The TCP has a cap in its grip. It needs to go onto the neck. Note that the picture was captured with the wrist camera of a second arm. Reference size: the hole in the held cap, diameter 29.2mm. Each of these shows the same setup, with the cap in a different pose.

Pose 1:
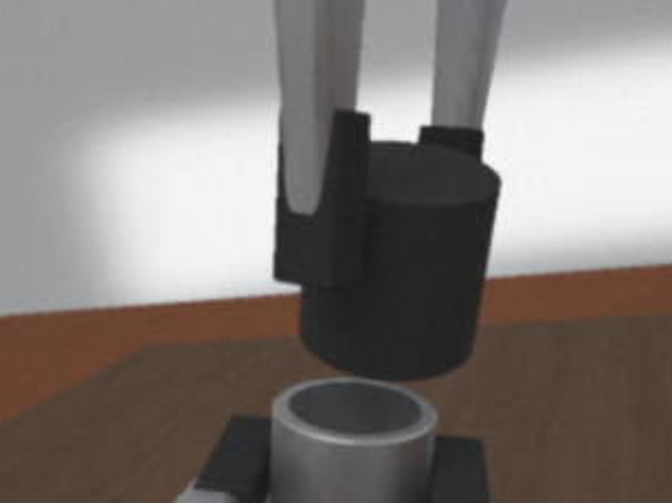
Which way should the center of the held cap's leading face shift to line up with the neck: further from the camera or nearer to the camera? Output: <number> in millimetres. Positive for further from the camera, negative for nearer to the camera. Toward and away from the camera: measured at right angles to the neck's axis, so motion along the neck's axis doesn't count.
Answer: -11.6
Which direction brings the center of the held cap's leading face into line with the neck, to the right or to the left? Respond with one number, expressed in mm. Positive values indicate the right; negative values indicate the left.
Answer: -4.5
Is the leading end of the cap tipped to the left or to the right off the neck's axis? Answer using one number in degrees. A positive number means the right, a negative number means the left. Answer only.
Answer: -1
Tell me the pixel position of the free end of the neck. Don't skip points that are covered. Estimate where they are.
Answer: (355, 406)
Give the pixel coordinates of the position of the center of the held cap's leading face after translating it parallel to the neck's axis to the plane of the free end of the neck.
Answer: (382, 384)
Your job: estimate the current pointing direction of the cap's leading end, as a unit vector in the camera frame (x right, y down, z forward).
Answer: [-0.10, 0.86, 0.50]

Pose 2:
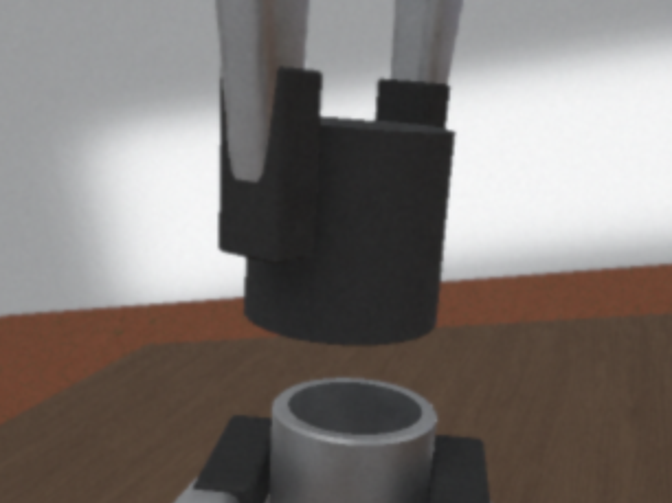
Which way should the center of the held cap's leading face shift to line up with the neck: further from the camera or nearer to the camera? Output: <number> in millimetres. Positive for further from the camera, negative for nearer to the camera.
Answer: -0.4
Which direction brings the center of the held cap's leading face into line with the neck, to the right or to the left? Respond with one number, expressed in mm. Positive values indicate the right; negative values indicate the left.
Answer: 3.6
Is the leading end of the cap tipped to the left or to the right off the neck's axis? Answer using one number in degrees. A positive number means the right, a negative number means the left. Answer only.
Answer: 0
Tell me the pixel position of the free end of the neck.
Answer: (355, 406)
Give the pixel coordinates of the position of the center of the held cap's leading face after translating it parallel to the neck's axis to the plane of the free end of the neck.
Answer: (334, 404)
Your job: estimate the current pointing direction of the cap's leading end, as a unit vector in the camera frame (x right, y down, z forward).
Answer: [-0.08, 0.95, 0.30]

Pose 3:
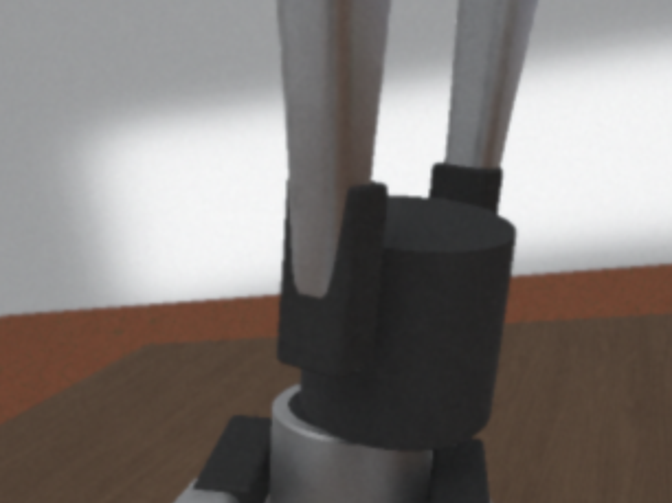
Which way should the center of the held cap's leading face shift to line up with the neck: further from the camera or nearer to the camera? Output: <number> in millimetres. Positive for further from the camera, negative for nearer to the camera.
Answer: 3.5
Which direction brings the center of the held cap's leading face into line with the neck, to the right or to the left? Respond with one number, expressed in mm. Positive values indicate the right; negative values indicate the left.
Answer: -6.8
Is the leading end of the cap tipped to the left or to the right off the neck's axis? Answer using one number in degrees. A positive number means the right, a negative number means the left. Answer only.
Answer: 0
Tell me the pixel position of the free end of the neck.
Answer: (355, 406)
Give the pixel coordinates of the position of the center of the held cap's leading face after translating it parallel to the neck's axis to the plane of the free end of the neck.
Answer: (394, 417)
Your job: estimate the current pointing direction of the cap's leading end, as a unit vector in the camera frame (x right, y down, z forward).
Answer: [-0.08, 0.91, 0.40]

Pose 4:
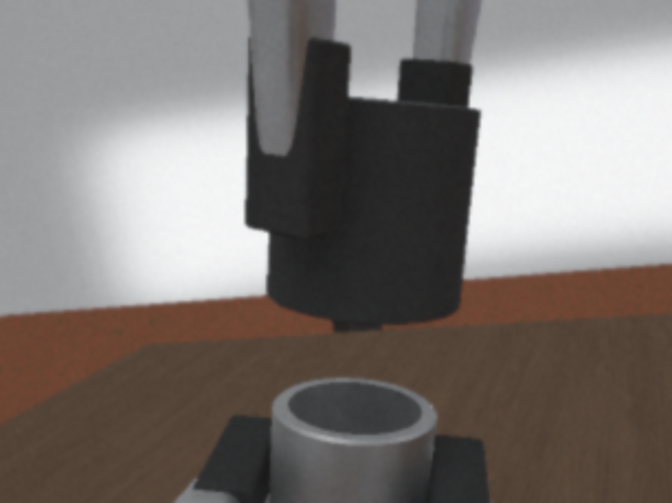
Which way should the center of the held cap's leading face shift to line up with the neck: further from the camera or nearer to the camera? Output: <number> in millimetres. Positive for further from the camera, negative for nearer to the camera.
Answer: 0.0
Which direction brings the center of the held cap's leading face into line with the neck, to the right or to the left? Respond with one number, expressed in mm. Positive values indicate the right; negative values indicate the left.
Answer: 0.0
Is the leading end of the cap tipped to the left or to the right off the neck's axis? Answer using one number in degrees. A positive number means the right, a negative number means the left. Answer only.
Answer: 0
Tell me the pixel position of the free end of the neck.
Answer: (355, 406)
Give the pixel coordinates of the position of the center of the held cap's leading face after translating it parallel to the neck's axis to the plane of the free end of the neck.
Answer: (355, 406)
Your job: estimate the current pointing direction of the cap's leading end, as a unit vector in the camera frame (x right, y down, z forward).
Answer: [-0.08, 0.95, 0.30]

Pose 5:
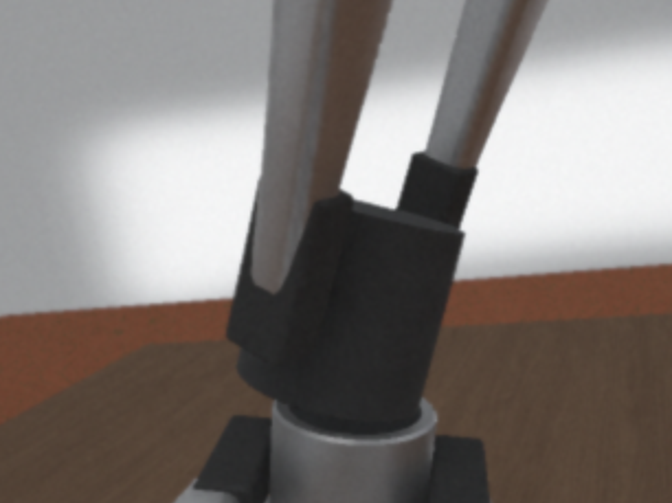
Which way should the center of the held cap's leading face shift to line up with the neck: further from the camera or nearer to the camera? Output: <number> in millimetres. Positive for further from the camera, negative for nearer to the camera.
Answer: -0.9
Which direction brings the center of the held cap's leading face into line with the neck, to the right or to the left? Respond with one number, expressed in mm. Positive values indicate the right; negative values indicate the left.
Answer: 4.9
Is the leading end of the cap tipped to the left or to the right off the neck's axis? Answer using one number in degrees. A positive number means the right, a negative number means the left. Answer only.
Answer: -10
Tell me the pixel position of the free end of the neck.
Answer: (355, 406)
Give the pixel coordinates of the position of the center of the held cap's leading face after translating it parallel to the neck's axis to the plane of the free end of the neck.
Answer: (327, 402)
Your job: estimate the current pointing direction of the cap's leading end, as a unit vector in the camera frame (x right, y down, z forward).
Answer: [-0.24, 0.95, 0.21]
